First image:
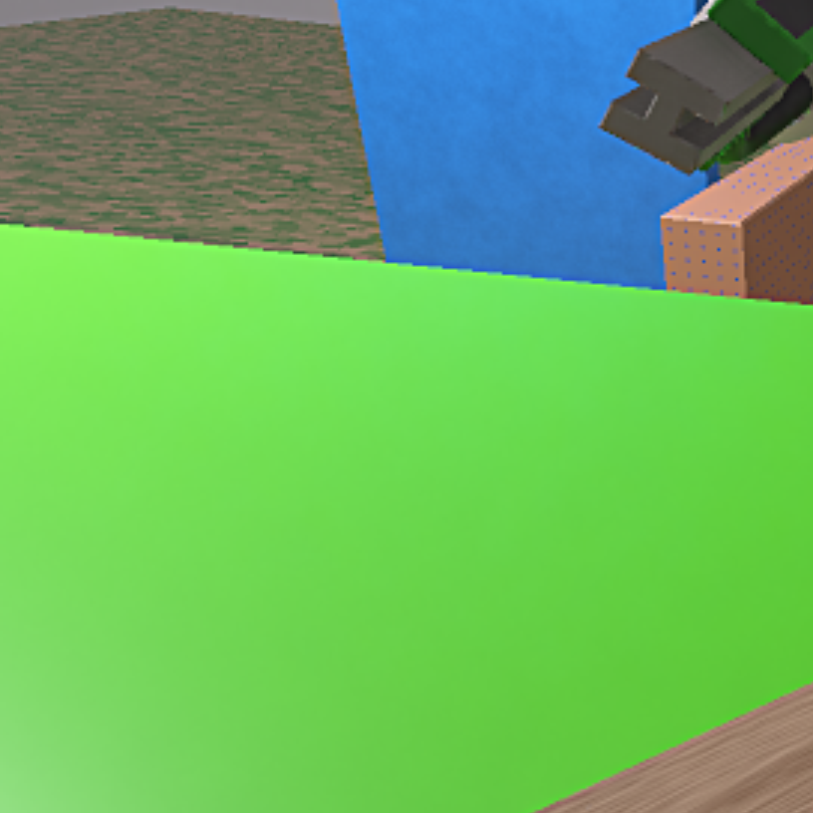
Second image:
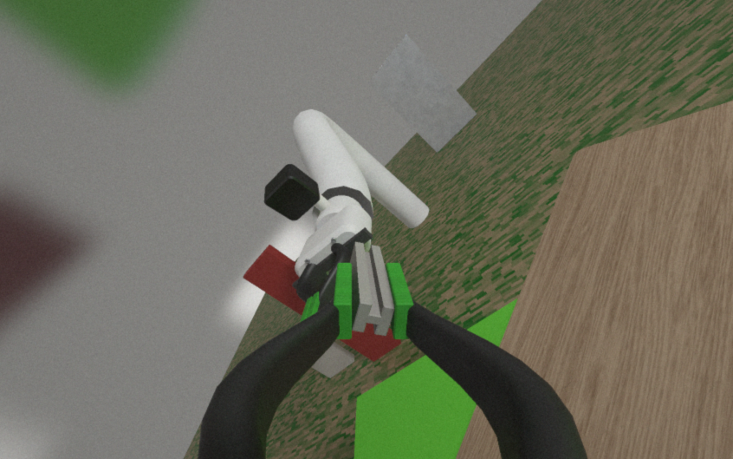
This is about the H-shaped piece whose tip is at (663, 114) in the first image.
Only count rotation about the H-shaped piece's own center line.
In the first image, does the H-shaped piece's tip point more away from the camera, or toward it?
Toward
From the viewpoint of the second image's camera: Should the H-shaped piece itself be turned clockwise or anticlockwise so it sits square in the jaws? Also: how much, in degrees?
13 deg anticlockwise
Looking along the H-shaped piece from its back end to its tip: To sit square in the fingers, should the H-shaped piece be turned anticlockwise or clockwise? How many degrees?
13 deg anticlockwise
